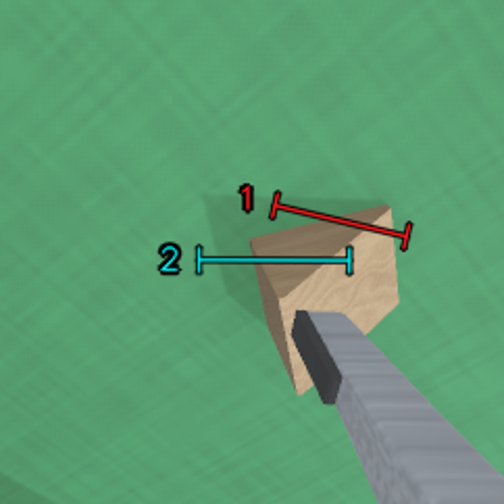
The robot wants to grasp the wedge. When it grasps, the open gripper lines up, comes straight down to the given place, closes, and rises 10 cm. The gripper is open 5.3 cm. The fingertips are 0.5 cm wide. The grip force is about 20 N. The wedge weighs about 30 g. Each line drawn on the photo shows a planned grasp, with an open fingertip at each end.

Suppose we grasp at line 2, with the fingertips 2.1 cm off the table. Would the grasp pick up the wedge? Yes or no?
No
